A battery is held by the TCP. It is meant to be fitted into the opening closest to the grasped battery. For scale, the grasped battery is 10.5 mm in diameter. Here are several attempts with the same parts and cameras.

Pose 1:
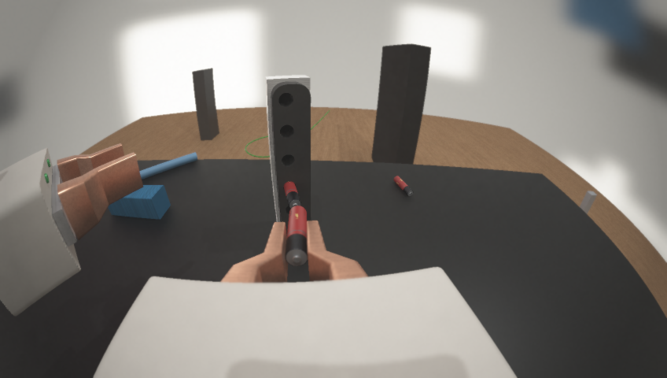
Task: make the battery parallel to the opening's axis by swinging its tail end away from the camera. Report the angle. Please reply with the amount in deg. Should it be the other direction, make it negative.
13
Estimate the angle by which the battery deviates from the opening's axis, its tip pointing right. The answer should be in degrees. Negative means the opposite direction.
9
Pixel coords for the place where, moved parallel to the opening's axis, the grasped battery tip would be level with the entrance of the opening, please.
(282, 163)

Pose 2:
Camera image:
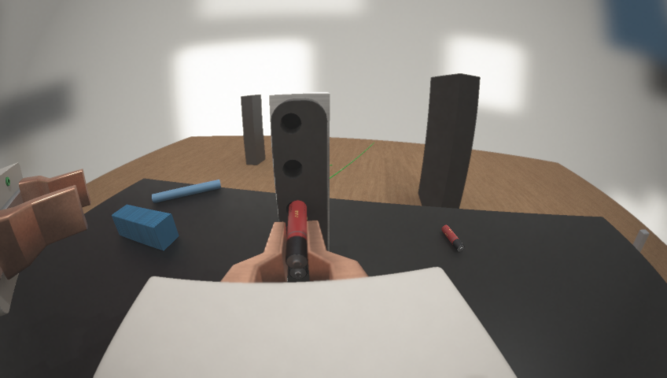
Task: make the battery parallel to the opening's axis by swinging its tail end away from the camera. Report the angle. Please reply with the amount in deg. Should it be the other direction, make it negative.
-5
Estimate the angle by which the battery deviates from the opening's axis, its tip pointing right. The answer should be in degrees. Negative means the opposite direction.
0
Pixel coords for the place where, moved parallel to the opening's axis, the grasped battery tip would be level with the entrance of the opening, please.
(298, 205)

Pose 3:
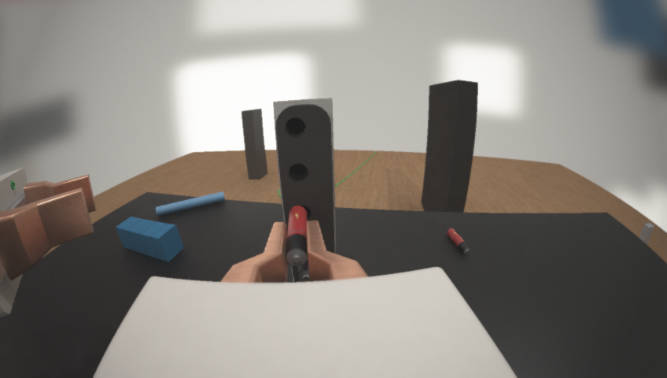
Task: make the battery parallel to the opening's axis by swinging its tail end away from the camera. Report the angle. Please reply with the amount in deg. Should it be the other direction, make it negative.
0
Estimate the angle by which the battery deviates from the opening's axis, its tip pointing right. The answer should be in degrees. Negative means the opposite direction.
0
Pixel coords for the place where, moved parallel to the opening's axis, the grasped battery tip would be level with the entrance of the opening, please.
(298, 211)

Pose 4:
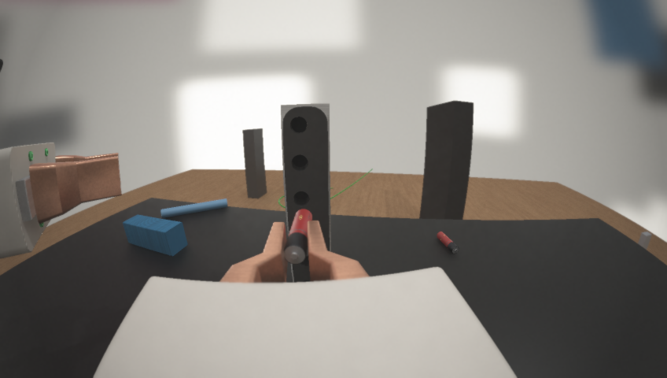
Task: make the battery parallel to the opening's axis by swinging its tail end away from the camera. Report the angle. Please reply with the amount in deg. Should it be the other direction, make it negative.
0
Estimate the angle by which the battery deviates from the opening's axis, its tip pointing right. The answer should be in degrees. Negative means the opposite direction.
5
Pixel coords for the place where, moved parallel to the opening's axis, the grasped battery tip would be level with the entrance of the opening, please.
(303, 201)
